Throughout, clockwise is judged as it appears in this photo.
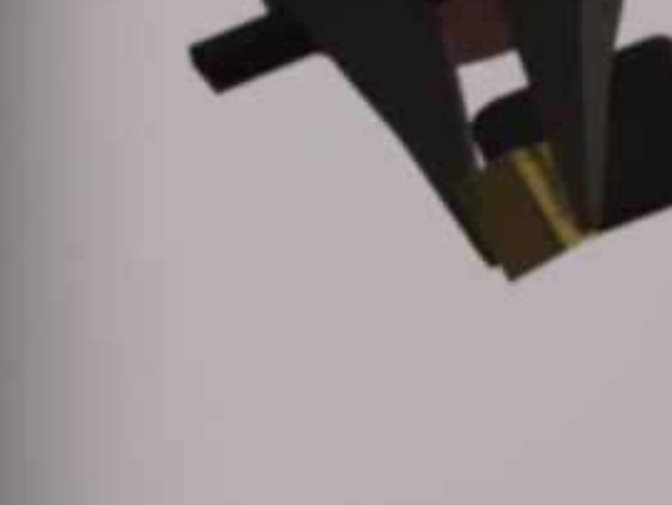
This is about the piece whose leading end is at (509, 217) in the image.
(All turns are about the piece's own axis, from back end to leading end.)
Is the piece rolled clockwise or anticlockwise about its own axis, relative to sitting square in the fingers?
anticlockwise

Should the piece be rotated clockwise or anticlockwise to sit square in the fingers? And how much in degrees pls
clockwise, 8°
